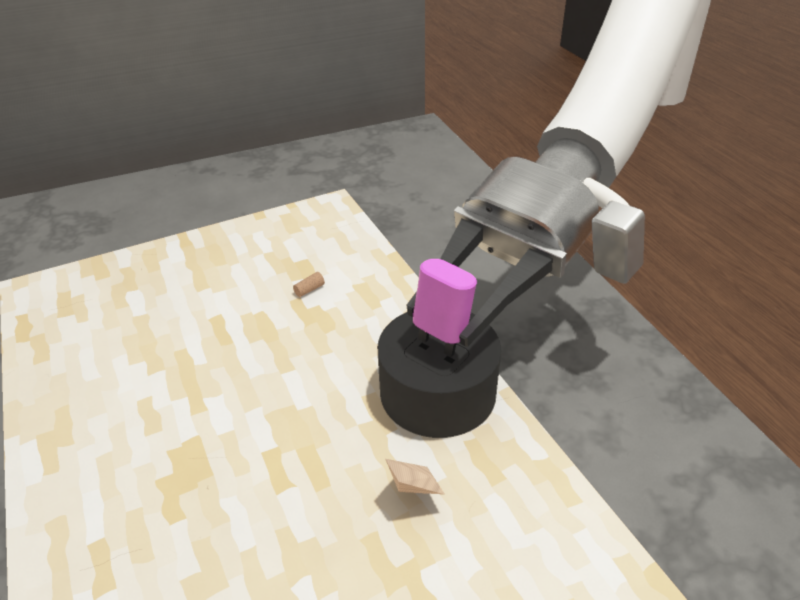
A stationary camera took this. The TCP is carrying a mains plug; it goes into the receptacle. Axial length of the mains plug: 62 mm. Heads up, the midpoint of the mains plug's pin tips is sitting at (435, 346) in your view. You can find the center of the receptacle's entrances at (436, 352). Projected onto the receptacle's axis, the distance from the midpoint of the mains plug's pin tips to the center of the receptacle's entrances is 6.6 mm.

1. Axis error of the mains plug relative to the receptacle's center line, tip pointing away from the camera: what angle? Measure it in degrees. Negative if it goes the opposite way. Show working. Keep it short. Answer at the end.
Tip at (435, 346)
50 mm back along its center line: (445, 287)
If it were straight, that would be at (436, 291)
The difference has a component of 4.4 px further from the camera
At about 0.99 px/mm, that's 4.4 / 0.99 = 4.4 mm
Its tail end leans asin(4.4 / 50) = 5° that way, so its tip points nearer to the camera
Final answer: -5
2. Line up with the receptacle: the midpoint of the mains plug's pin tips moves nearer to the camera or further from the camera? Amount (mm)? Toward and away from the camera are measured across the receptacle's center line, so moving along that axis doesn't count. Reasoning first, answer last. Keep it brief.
Tip at (435, 346), receptacle at (436, 352)
Gap along the axis ≈ 6.6 mm
Pushed straight in, it lands at (435, 353)
Its miss has a component of 0.8 px nearer to the camera
Scale that way ≈ 1.02 px/mm
Offset = 0.8 / 1.02 = 0.8 mm
Final answer: further, 0.8 mm
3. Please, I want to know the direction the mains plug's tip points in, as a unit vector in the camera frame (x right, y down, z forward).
[-0.09, 0.81, 0.58]
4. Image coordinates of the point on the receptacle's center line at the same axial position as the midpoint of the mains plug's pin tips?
(436, 346)
